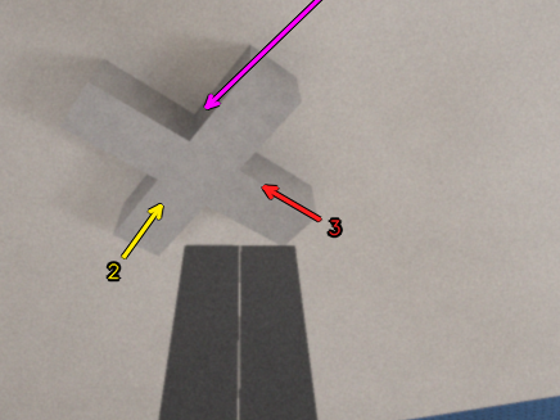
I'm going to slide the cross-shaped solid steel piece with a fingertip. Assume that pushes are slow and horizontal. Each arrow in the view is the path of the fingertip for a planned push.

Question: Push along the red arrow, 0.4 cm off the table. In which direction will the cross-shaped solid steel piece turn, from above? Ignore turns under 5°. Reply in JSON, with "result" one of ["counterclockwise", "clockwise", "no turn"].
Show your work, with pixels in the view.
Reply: The push goes from (319, 219) to (264, 187).
In the view, it goes mostly left.
The center of mass is at (200, 159). Projected to the push's height, it's at (201, 150).
The push's line passes through the center of mass.
Pushing left, through the center of mass, slides it with almost no turn.
Answer: {"result": "no turn"}
